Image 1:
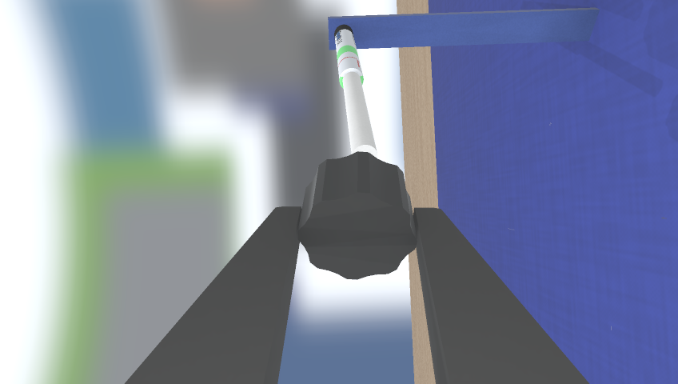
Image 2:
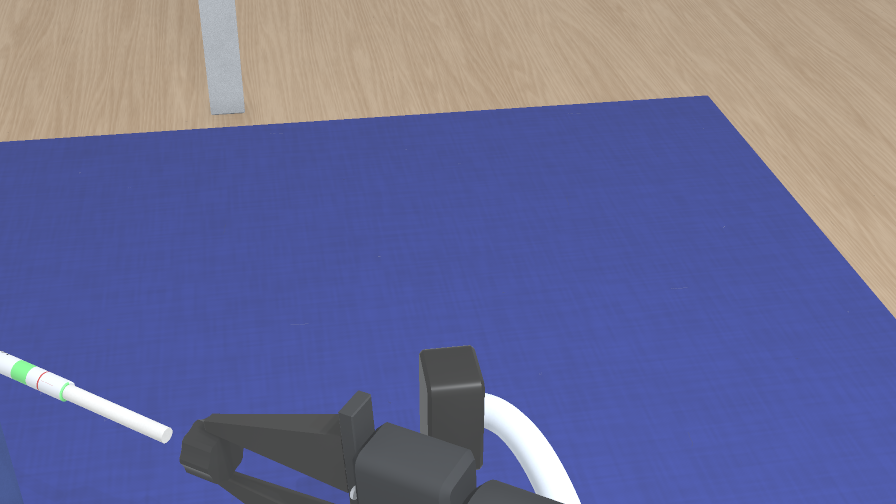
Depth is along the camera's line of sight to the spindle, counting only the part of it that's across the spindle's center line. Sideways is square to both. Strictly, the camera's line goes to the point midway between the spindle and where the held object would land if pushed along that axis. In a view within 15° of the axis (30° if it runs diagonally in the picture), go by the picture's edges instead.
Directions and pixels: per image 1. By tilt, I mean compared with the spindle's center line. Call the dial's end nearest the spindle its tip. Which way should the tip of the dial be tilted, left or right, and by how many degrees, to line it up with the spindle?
Left, 4.5 degrees

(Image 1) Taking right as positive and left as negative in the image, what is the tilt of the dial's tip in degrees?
4.5°

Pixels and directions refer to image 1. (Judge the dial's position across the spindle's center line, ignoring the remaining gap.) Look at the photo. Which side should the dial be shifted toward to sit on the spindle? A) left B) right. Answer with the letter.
B

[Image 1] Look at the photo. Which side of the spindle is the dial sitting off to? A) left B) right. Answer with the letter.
A

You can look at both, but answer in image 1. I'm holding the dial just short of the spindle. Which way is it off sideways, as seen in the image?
Left.
